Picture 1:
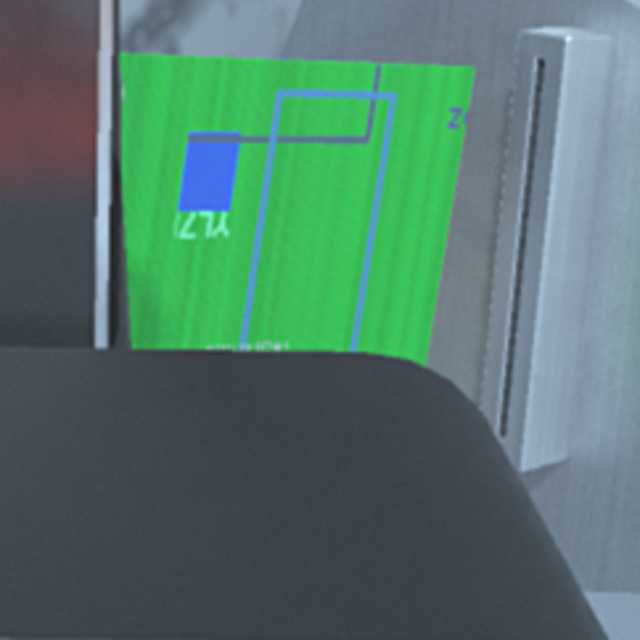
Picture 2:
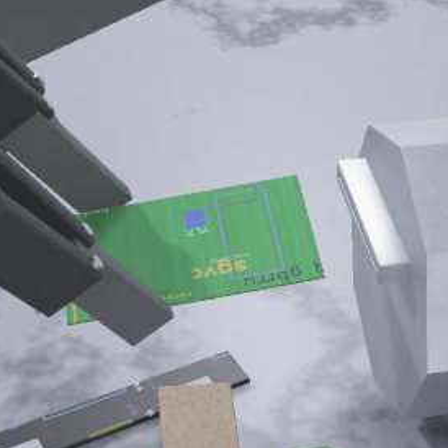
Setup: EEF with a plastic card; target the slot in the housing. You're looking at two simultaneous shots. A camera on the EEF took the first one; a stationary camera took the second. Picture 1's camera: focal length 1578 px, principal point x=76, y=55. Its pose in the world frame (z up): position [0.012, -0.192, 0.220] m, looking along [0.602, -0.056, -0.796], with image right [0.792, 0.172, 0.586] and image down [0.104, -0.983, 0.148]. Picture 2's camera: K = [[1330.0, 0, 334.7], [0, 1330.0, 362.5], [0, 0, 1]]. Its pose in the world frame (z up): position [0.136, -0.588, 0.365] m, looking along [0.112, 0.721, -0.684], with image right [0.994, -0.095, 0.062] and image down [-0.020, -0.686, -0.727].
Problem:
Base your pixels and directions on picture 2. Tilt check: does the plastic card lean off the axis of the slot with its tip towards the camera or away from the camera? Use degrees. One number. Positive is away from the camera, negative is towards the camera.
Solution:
-7.0
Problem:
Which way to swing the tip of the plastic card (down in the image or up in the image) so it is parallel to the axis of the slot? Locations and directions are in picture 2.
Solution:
down
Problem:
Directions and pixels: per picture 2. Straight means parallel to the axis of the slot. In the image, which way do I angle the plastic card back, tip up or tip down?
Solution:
Tip down
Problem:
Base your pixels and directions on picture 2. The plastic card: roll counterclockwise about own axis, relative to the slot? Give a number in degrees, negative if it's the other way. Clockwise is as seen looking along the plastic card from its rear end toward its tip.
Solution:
-3.0
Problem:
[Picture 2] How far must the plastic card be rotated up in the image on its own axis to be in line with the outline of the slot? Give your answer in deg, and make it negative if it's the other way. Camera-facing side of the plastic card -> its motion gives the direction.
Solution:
3.0
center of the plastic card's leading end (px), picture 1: x=440, y=266
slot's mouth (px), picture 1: x=519, y=252
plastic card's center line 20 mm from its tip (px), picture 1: x=319, y=271
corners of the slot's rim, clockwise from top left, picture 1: x=535, y=66, x=542, y=67, x=504, y=432, x=497, y=429
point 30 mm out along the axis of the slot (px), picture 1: x=369, y=276
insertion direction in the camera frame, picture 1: [0.81, -0.03, 0.59]
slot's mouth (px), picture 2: x=356, y=220
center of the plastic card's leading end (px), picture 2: x=310, y=224
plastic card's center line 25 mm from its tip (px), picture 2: x=239, y=237
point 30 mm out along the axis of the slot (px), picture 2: x=272, y=228
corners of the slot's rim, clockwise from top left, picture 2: x=339, y=175, x=375, y=265, x=375, y=268, x=339, y=178
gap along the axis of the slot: 16.5 mm
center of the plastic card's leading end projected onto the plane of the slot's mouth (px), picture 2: x=356, y=220
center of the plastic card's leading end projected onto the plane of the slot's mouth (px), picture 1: x=520, y=253
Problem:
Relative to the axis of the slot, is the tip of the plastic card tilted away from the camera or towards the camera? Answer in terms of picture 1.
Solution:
towards
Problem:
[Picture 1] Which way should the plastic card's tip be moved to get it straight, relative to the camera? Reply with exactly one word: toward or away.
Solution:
away
